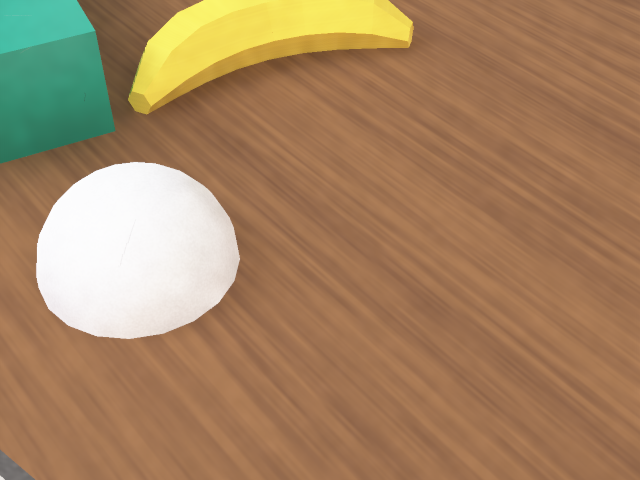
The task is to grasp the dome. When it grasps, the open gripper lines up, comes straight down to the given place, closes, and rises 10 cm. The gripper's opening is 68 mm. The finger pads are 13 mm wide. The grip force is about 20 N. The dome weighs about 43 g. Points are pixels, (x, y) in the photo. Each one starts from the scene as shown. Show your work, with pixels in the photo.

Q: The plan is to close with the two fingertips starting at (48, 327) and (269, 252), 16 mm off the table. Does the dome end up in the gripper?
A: Way in: clear.
The fingers overlap it by 7 mm from their tips.
They meet a corner or a slope.
That's too steep for friction to hold.
Answer: No

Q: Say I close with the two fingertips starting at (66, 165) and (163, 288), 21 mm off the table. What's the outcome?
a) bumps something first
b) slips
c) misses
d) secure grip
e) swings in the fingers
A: Way in: clear.
The fingers overlap it by 11 mm from their tips.
They meet a corner or a slope.
That's too steep for friction to hold.
Answer: b
